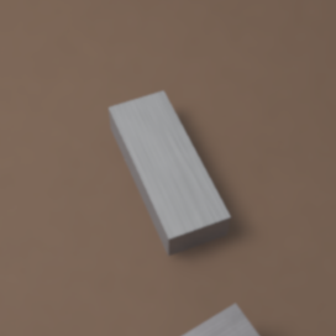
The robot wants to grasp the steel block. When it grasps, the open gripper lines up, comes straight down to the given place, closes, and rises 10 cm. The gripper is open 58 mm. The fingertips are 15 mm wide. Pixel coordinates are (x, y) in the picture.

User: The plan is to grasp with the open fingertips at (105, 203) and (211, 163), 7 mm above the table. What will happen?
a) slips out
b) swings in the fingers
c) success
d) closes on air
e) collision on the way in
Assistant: c
